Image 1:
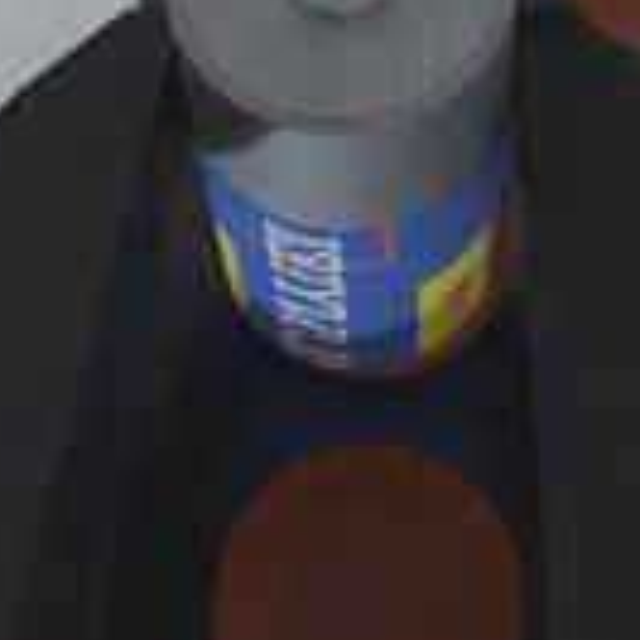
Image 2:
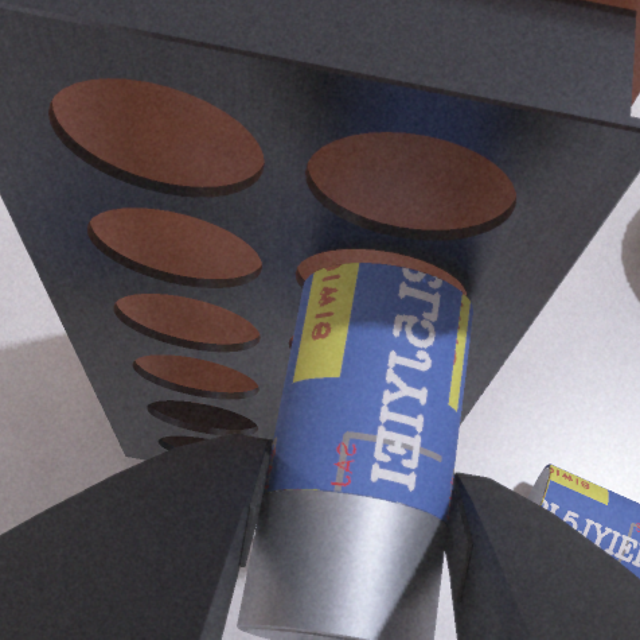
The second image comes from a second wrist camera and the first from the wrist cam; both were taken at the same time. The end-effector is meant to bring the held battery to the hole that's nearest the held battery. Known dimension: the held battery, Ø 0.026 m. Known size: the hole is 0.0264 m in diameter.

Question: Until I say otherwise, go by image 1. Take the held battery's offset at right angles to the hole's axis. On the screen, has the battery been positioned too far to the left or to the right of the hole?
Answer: It has been positioned too far to the left.
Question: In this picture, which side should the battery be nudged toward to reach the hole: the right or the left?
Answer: It should be nudged toward the right.
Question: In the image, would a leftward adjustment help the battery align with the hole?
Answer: No
